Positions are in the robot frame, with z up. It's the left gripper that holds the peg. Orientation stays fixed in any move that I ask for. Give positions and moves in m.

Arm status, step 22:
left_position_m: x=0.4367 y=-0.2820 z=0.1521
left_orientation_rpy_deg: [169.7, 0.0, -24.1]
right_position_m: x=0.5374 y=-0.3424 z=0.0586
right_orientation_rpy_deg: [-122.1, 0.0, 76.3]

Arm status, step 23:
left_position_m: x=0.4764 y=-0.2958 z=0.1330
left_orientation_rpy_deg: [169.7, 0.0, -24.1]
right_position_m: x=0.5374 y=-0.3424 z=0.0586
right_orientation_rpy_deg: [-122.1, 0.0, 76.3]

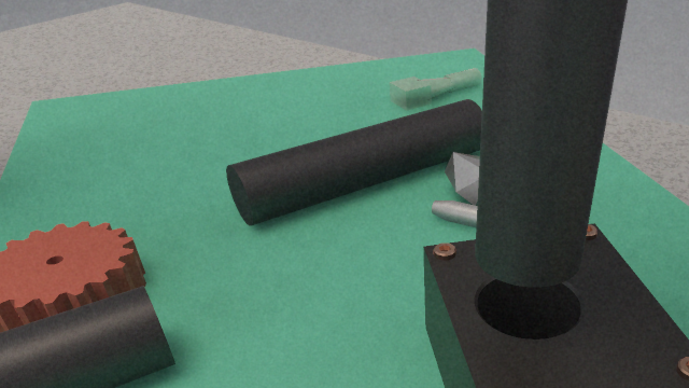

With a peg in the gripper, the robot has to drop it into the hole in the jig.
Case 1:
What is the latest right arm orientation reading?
[-122.1, 0.0, 76.3]
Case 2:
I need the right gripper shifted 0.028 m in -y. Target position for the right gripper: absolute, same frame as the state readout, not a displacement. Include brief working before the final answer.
Now at x=0.5374 y=-0.3424 z=0.0586
Move by x=0.0000 y=-0.0280 z=0.0000
x: 0.5374 + 0.0000 = 0.5374
y: -0.3424 - 0.0280 = -0.3704
z: 0.0586 + 0.0000 = 0.0586
So: x=0.5374 y=-0.3704 z=0.0586
